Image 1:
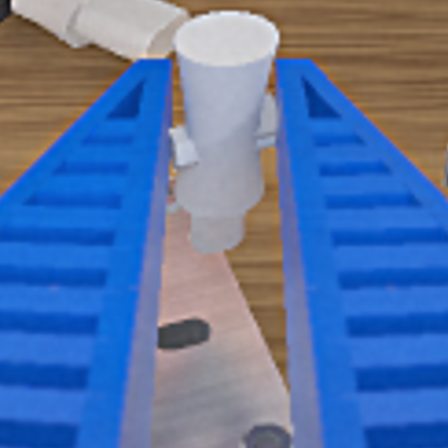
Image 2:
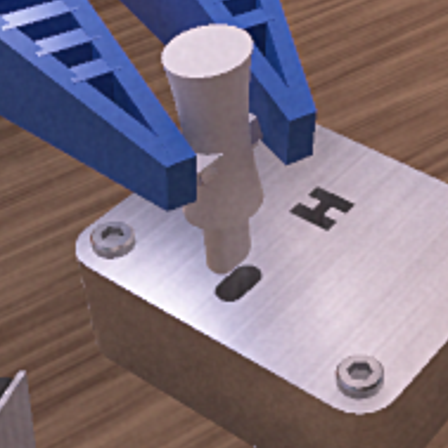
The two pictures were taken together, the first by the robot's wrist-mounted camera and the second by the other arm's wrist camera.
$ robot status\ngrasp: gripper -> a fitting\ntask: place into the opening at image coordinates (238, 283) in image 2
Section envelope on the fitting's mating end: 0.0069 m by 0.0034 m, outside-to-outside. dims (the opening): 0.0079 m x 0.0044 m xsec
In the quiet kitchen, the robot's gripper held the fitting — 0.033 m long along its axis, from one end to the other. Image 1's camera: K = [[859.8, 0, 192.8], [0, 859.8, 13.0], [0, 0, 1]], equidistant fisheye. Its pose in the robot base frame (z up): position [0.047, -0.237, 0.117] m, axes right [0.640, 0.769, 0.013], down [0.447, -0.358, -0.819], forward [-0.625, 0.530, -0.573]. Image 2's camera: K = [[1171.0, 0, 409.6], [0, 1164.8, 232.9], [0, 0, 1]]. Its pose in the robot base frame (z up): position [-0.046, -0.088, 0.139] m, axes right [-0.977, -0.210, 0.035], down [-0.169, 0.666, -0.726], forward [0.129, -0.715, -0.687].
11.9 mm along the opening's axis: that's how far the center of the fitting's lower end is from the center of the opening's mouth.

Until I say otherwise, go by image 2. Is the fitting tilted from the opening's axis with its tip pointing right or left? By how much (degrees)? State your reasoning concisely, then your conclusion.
Tip at (229, 260)
30 mm back along its center line: (209, 69)
If it were straight, that would be at (210, 70)
The difference has a component of 1.0 px left
At about 9.09 px/mm, that's 1.0 / 9.09 = 0.1 mm
Its upper end leans asin(0.1 / 30) = 0° that way
Answer: 0°
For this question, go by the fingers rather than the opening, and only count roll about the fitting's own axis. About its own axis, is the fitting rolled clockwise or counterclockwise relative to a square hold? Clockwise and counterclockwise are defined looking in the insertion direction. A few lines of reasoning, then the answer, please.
Across its tip, its midline runs from (221, 255) to (238, 265)
Square in the fingers, that would run from (224, 254) to (235, 266)
So it's rolled about 19° counterclockwise
Answer: counterclockwise
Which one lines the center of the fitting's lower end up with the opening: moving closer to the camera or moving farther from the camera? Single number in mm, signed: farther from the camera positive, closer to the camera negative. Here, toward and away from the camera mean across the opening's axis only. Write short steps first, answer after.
Image 2: tip at (229, 260), opening at (238, 283)
Image 1: tip at (216, 243), opening at (182, 334)
Let g be the gap along the axis, d the offset away from image 2's camera, and s the offset to the right in image 2
s ≈ -0.9 mm
In image 2 it looks 3.0 mm out along the axis: 0.7 g + 0.71 d = 3.0
In image 1 it looks 11.7 mm out along the axis: 0.55 g - 0.73 d + 0.39 s = 11.7
Solving: g = 11.9 mm, d = -7.5 mm
Answer: 7.5
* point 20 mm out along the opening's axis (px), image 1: (182, 238)
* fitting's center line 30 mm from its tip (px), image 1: (226, 57)
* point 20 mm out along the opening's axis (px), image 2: (228, 175)
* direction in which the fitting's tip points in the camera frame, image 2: [-0.03, 0.73, 0.68]
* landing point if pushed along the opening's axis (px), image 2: (236, 322)
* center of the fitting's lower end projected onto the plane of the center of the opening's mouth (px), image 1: (213, 297)
